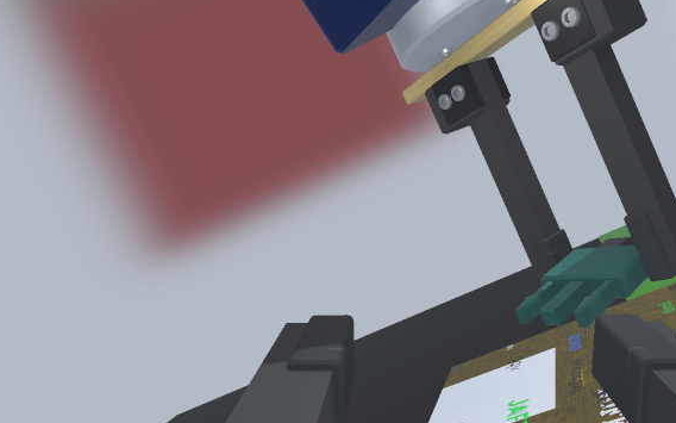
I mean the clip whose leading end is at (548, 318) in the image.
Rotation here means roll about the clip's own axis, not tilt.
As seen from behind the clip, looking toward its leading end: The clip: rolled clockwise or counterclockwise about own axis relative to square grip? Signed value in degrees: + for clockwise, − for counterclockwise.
-9
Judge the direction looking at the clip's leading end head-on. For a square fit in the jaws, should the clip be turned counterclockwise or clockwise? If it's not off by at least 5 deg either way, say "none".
counterclockwise
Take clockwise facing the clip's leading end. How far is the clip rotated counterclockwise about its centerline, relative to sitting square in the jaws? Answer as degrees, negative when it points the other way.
-9
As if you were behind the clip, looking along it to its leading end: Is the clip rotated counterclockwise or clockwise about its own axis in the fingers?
counterclockwise
